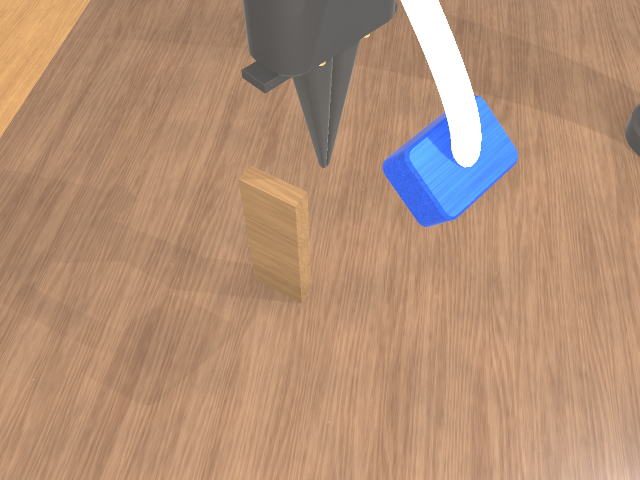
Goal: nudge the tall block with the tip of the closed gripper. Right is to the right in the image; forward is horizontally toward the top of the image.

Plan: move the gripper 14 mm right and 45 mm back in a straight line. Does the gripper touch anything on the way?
No
